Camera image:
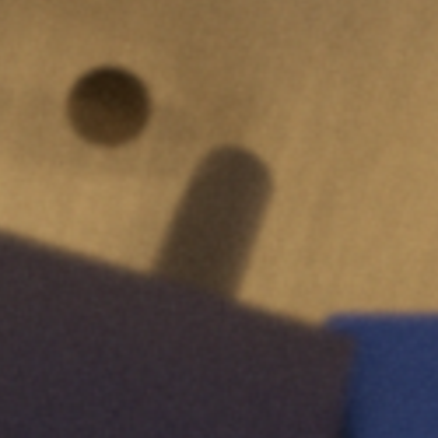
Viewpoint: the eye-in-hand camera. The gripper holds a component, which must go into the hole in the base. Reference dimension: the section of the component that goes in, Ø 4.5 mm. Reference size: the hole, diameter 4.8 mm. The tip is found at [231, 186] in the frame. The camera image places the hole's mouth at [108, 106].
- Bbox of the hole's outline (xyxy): [65, 65, 151, 147]
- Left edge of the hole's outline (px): [65, 110]
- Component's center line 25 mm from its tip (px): [150, 393]
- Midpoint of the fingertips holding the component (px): [92, 424]
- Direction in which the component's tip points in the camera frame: [0.18, -0.21, 0.96]
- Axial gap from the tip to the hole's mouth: 5.1 mm
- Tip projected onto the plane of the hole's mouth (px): [227, 153]
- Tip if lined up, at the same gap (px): [109, 138]
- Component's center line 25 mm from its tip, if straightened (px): [261, 390]
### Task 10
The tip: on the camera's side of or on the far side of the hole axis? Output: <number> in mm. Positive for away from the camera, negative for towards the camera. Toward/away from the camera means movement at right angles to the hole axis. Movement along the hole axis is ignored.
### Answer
3.2
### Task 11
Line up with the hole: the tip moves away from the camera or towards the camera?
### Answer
Towards
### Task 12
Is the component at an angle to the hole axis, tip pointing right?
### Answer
Yes
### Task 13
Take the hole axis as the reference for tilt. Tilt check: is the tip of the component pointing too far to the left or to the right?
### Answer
right
